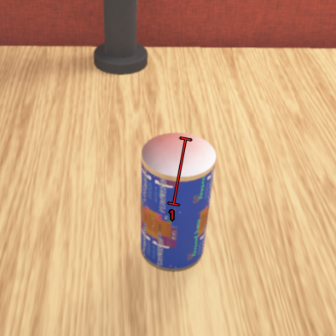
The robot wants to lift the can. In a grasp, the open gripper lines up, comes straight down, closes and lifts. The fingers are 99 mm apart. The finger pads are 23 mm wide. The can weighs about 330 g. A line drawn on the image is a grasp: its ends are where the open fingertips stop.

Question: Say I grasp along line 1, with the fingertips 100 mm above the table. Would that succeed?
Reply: Yes.
